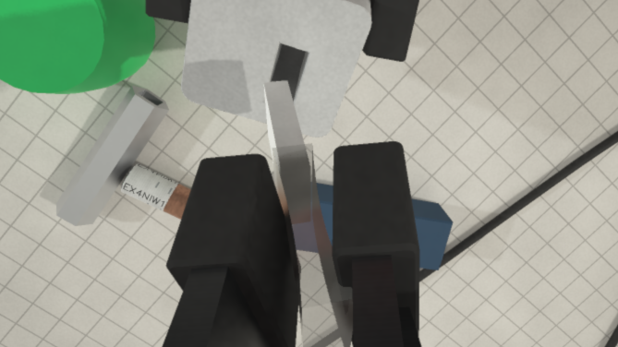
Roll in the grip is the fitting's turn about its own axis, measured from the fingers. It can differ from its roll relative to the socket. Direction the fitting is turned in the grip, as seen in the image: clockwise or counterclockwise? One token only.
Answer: clockwise
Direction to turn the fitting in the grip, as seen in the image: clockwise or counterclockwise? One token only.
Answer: counterclockwise
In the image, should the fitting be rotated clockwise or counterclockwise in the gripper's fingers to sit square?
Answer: counterclockwise
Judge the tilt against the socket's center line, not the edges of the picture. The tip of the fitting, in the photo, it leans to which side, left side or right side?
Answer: left
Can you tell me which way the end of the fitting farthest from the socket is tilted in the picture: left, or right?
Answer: Right
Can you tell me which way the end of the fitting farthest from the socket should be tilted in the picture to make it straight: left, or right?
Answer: Left
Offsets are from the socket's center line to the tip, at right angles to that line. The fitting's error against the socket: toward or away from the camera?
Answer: Away
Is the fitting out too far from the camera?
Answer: Yes
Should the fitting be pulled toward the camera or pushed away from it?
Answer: pulled
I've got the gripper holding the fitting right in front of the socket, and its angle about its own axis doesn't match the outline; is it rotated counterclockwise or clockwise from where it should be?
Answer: It's rotated 16° counterclockwise from where it should be.
